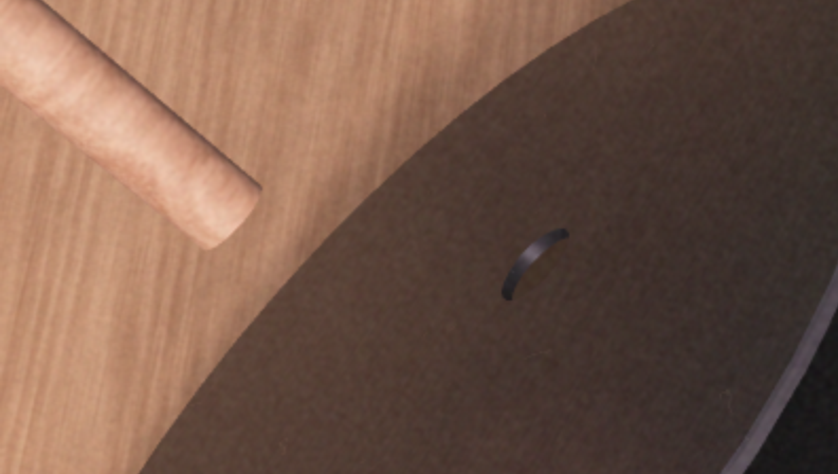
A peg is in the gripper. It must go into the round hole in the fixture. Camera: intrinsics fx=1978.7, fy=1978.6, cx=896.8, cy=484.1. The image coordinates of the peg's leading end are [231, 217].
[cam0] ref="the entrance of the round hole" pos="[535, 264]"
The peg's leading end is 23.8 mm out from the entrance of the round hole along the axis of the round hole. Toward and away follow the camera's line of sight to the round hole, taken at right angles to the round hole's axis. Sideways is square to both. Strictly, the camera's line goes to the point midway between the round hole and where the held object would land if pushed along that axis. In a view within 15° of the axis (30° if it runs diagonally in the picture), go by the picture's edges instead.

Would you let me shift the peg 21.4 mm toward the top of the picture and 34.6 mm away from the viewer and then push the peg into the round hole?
Not yet. That move goes the wrong way. Move the peg 21.4 mm toward the top of the picture and 34.6 mm toward the viewer. Then push it straight in.
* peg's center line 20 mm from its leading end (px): [111, 117]
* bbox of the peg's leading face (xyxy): [201, 184, 261, 250]
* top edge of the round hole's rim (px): [565, 229]
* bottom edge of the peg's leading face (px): [202, 249]
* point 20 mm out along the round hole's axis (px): [420, 160]
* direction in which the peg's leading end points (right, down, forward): [0.61, 0.58, 0.54]
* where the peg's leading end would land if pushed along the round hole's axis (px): [364, 325]
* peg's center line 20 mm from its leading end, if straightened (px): [110, 117]
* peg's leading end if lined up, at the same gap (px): [397, 139]
